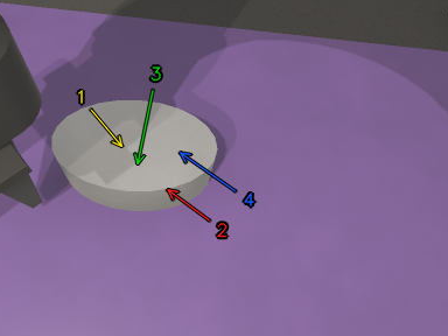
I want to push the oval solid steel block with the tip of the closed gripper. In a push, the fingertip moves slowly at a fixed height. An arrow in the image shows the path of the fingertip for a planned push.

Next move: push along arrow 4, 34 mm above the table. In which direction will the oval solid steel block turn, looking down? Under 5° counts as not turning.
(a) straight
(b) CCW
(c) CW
b
